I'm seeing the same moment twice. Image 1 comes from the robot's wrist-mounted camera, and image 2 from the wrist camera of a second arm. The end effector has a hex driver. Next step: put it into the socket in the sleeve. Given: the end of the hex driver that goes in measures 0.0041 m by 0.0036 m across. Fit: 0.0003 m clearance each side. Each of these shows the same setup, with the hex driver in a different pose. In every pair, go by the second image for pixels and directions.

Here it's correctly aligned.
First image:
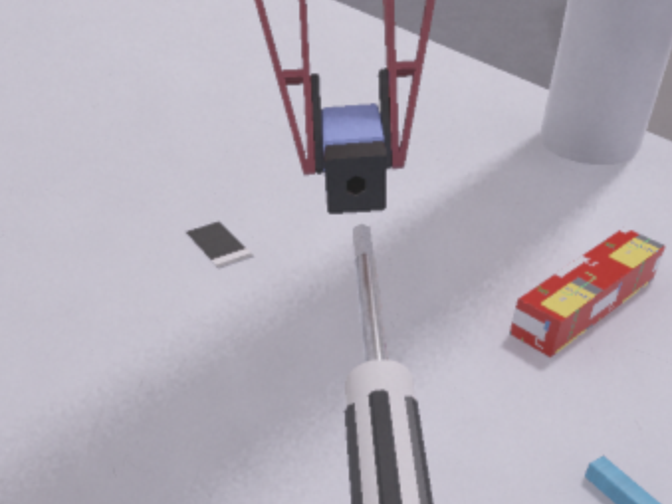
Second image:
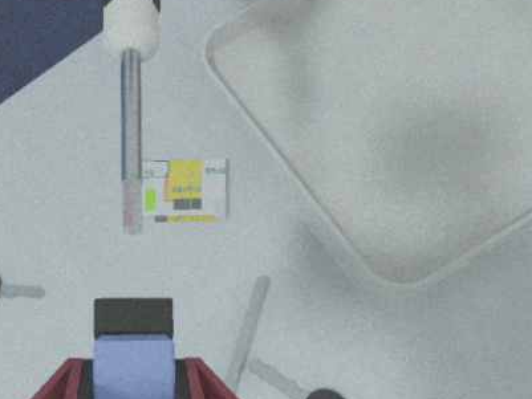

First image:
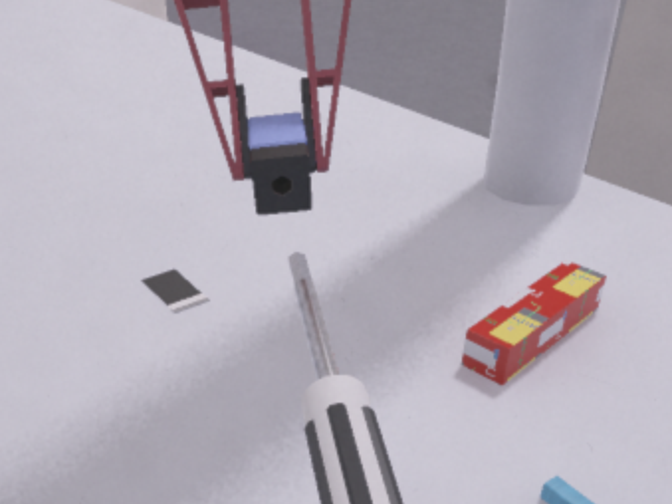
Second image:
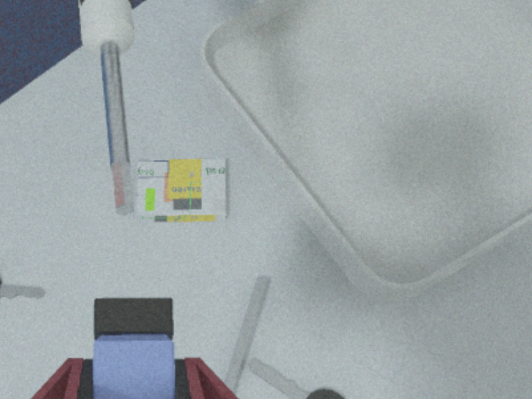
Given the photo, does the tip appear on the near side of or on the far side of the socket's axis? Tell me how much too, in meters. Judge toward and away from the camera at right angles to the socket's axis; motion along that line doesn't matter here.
Far side, 0.0044 m
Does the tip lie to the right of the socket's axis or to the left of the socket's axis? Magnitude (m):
Left, 0.0014 m
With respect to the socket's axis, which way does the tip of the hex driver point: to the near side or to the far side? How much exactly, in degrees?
Near side, 1°

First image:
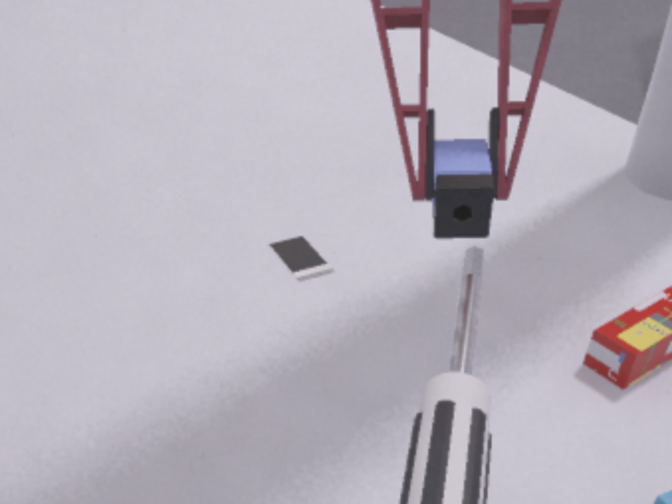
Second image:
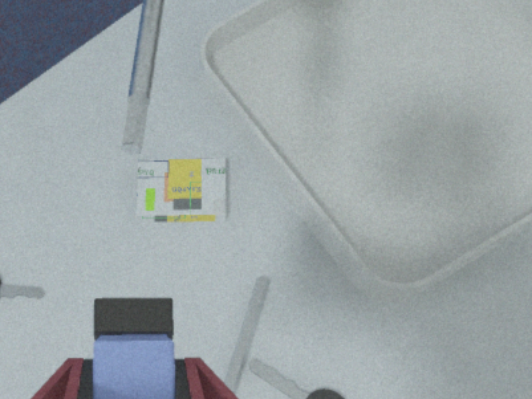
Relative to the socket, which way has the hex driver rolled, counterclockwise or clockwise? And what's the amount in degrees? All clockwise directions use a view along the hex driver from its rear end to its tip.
Counterclockwise, 8°
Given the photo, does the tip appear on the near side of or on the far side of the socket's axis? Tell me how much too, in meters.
Near side, 0.0088 m
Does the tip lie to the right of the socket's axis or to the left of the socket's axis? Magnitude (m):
Left, 0.0001 m
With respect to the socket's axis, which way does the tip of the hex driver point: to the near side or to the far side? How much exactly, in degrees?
Far side, 2°

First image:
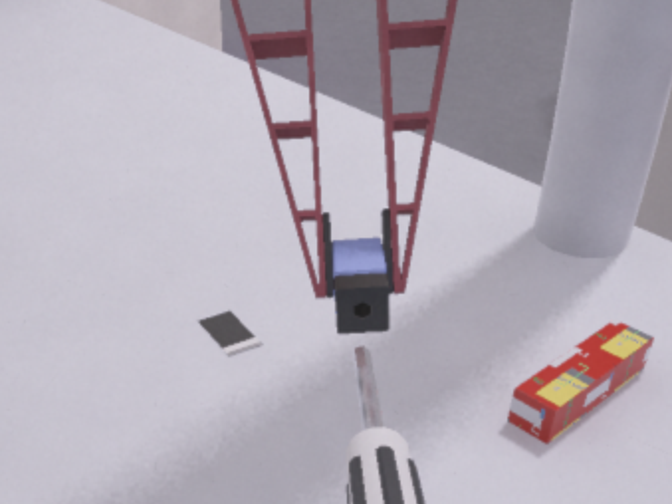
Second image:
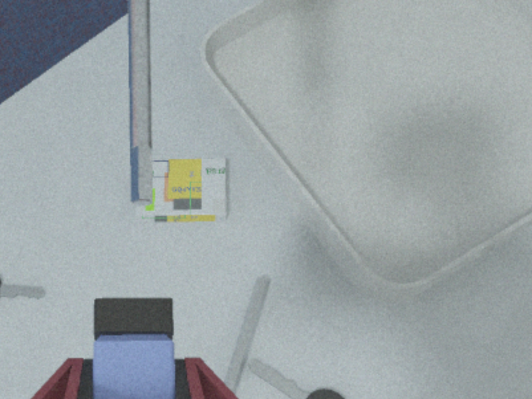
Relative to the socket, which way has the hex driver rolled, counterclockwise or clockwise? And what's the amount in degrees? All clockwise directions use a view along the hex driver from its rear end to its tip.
Clockwise, 15°
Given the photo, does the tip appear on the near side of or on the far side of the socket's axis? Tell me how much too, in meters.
Near side, 0.0031 m
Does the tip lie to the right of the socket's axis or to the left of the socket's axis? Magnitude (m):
Right, 0.0017 m
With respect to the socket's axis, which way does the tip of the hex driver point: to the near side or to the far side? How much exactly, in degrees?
Far side, 14°

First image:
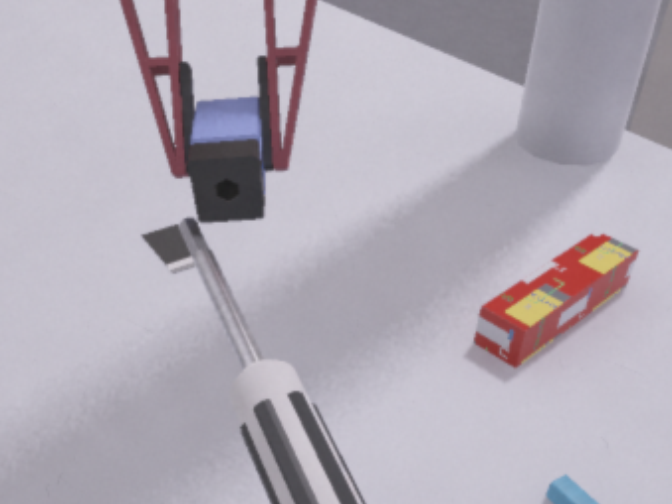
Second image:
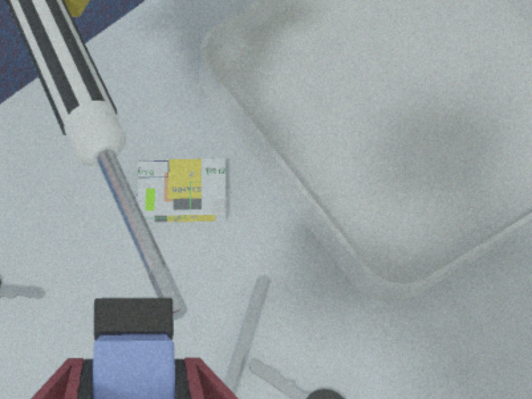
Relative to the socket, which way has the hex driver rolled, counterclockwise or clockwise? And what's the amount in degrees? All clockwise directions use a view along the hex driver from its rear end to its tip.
Counterclockwise, 18°
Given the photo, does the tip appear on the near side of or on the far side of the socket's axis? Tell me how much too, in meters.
Far side, 0.0059 m
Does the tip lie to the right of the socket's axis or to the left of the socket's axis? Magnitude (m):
Right, 0.0080 m
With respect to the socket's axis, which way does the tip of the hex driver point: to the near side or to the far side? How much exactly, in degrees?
Near side, 5°
